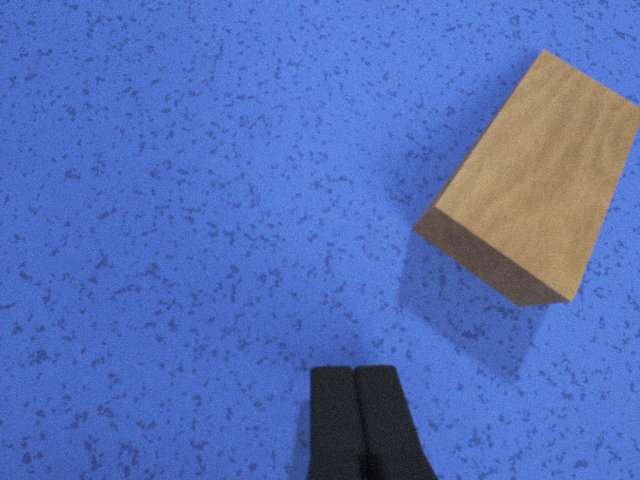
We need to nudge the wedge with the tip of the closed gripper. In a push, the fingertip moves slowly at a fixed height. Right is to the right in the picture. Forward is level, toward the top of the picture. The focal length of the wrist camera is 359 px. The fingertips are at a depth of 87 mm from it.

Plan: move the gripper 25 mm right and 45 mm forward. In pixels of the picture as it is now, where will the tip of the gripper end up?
(440, 205)

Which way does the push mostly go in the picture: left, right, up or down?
up

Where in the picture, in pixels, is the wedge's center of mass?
(527, 183)

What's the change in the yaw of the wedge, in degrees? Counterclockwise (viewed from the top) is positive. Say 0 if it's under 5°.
-11
